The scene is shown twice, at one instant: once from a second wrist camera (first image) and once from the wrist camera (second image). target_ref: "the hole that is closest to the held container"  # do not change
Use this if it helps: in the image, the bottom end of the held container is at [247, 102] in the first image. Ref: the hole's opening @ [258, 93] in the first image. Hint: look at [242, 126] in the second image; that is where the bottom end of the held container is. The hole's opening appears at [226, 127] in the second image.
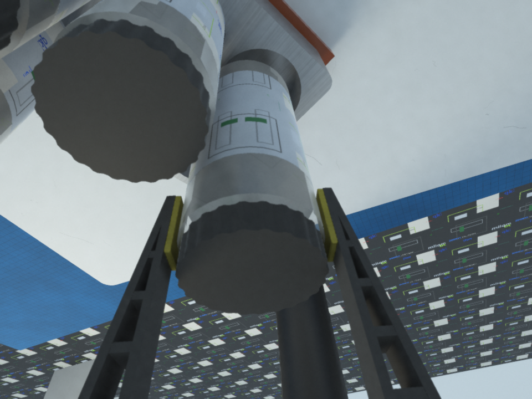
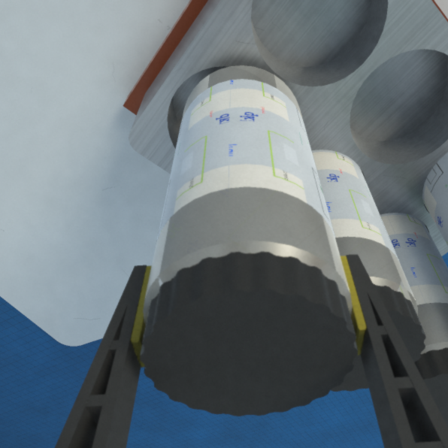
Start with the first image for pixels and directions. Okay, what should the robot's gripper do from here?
Move the held container 8.1 mm to the right and 2.9 mm toward the viewer. Then push it straight in.
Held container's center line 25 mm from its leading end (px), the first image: [247, 121]
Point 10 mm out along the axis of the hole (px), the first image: [259, 100]
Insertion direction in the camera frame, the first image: [-0.05, -0.68, 0.73]
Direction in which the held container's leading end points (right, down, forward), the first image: [-0.05, -0.68, 0.73]
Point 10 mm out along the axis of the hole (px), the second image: [226, 136]
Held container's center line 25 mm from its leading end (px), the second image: [243, 151]
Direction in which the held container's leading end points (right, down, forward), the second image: [-0.05, -0.68, 0.73]
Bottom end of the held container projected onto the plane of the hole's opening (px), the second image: [242, 120]
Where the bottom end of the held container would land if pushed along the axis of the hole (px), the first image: [246, 98]
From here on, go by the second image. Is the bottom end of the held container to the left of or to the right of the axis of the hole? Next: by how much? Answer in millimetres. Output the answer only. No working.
Right, 7.8 mm
